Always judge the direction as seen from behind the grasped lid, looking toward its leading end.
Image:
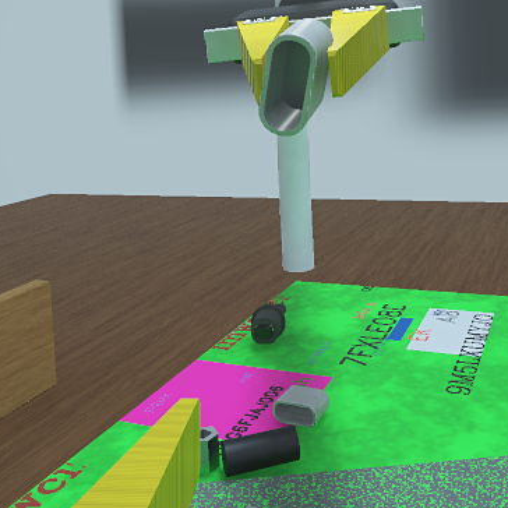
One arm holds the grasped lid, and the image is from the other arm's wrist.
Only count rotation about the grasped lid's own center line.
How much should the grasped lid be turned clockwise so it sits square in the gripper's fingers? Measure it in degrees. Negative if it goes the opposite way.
17

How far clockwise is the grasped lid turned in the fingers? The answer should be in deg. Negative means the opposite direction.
-17
